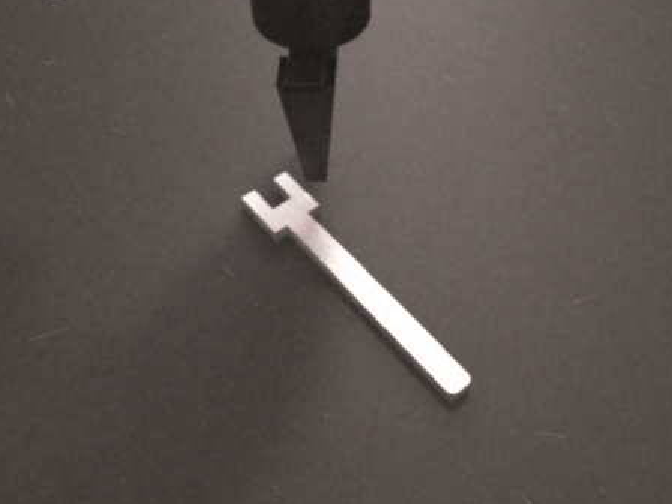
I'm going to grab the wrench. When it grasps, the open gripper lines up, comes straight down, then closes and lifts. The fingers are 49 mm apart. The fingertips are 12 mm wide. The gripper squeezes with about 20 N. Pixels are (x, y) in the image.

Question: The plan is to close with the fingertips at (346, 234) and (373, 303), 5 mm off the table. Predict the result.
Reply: A finger hits the wrench on the way in.
